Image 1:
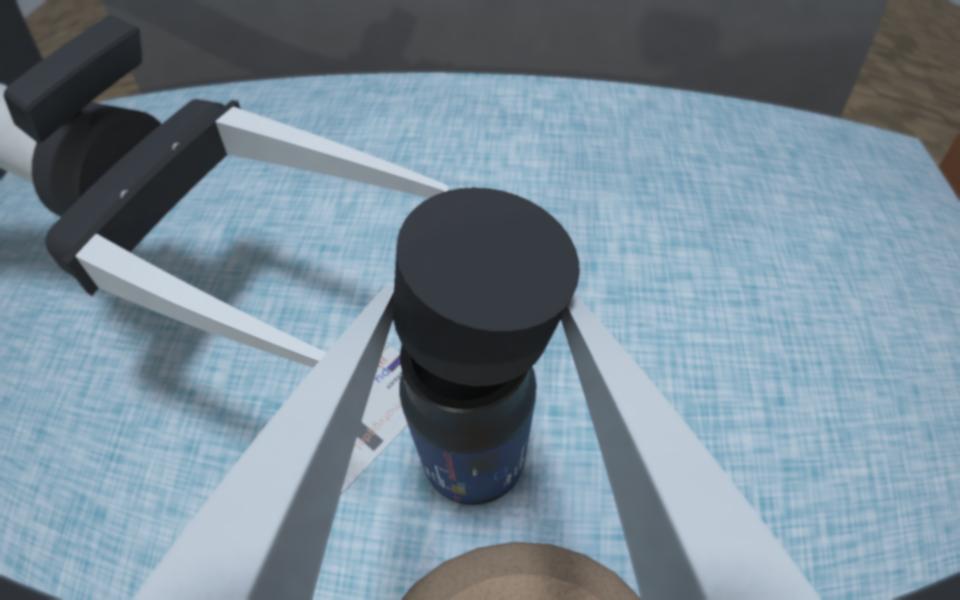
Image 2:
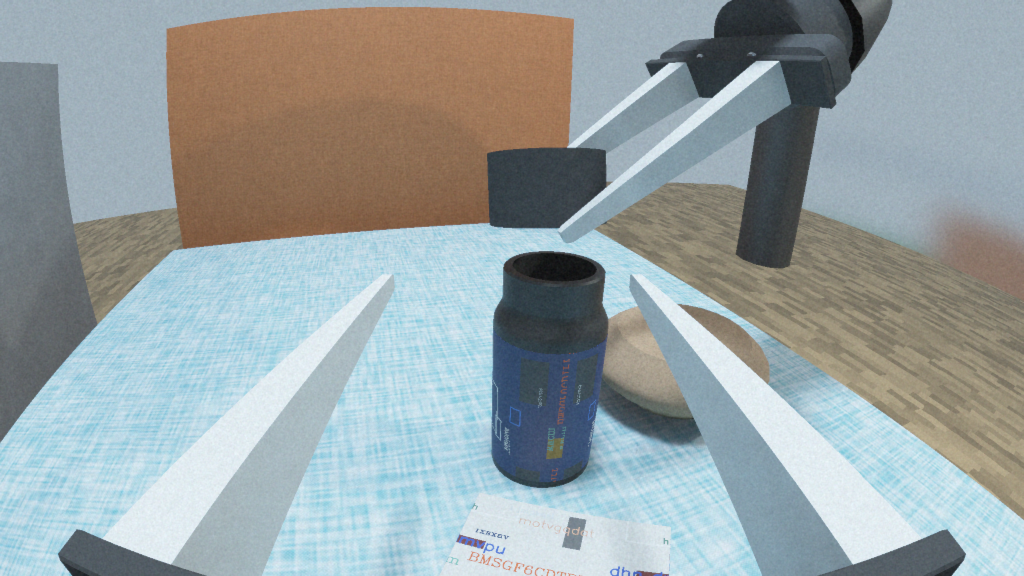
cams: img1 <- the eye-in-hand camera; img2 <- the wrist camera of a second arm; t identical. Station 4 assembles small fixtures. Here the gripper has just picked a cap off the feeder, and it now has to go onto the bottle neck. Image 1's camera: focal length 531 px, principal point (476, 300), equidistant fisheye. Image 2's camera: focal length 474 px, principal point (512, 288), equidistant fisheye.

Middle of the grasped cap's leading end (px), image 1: (472, 314)
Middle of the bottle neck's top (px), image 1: (464, 351)
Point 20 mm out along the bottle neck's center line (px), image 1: (461, 315)
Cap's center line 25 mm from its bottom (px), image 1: (488, 258)
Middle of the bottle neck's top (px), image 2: (554, 266)
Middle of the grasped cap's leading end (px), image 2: (548, 223)
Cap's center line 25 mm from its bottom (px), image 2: (546, 159)
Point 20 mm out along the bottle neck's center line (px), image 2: (557, 217)
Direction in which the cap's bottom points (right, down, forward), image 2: [0.03, 0.98, 0.21]
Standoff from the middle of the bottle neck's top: 17.0 mm
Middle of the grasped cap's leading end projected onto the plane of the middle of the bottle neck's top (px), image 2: (546, 264)
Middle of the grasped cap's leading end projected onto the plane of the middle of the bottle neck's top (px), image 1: (474, 344)
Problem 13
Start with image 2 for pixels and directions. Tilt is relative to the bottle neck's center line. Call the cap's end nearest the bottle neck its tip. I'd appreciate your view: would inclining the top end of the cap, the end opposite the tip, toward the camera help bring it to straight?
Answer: Yes
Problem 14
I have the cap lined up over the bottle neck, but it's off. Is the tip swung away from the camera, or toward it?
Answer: Toward the camera.
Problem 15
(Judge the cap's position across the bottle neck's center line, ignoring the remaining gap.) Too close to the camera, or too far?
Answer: Too far.
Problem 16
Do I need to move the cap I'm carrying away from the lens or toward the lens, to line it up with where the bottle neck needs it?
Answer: I need to move it toward the lens.
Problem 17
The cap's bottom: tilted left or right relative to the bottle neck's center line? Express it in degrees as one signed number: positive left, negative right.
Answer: -4.5
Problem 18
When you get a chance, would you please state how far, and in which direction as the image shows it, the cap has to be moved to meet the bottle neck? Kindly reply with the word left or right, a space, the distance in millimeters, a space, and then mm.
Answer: right 3.5 mm
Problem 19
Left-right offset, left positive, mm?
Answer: 3.5 mm
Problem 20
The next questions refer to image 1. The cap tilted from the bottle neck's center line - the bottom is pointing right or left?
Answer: Left
